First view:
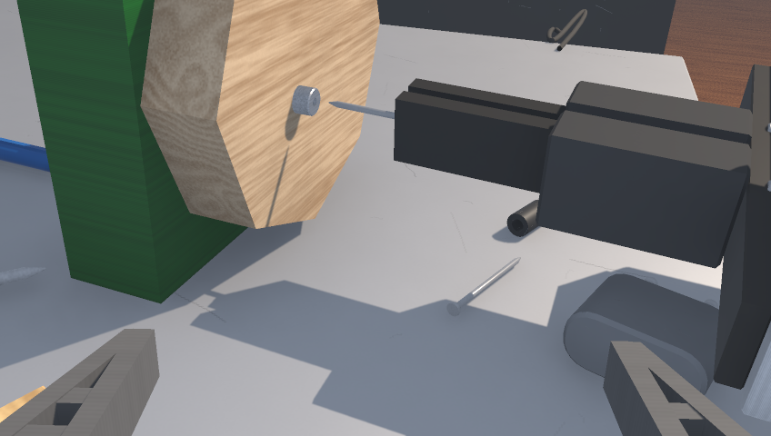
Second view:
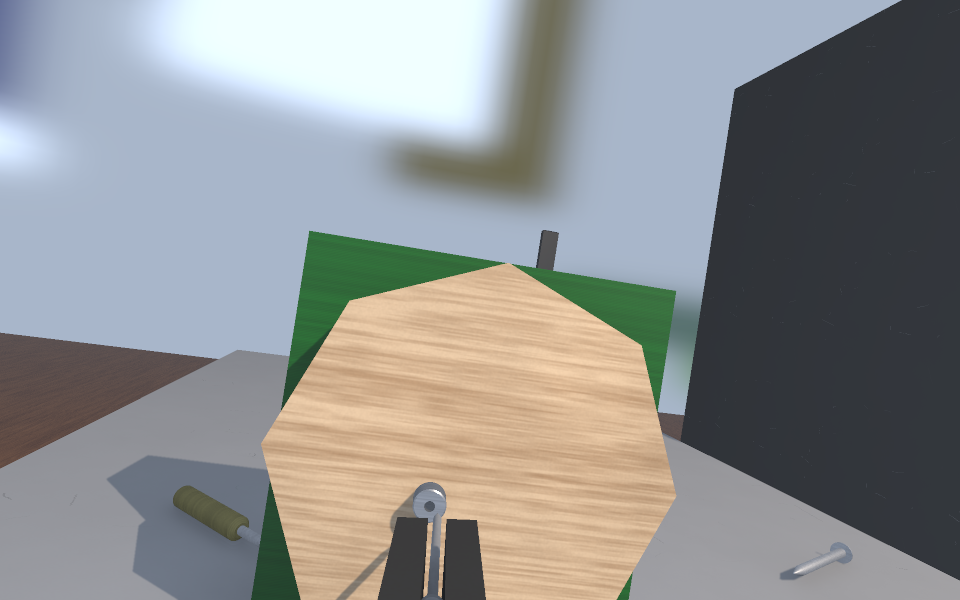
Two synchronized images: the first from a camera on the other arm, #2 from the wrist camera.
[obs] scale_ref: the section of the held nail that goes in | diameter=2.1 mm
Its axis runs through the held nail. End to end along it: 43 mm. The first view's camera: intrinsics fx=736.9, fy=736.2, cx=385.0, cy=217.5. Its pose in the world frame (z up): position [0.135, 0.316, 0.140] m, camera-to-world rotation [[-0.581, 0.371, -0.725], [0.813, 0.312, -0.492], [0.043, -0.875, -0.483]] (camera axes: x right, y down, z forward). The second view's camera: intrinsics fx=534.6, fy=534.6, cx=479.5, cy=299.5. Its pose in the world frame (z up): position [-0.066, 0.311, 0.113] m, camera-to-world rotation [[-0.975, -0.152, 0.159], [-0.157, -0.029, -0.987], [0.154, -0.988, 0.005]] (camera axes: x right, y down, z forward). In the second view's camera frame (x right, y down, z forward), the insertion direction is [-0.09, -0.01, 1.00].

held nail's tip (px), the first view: x=328, y=102
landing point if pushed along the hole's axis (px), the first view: x=317, y=100
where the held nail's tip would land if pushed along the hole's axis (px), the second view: x=437, y=507
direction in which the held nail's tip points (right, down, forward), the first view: [-0.92, -0.23, 0.32]
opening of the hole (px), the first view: x=314, y=102
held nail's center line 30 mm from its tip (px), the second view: x=433, y=572
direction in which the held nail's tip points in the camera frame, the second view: [-0.05, -0.01, 1.00]
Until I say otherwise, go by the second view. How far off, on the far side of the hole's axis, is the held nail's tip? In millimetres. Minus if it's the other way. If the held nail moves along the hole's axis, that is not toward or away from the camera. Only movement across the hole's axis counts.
0.4
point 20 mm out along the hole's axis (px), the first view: x=372, y=112
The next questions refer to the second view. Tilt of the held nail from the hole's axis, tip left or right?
right
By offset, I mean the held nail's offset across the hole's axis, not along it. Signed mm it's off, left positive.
-2.1 mm
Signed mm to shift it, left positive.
2.1 mm
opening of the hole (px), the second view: x=429, y=506
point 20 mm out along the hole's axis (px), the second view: x=429, y=540
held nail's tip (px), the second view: x=437, y=513
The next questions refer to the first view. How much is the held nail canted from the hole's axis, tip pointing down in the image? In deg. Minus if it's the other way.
-1
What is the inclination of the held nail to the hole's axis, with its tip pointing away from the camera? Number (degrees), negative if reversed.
2
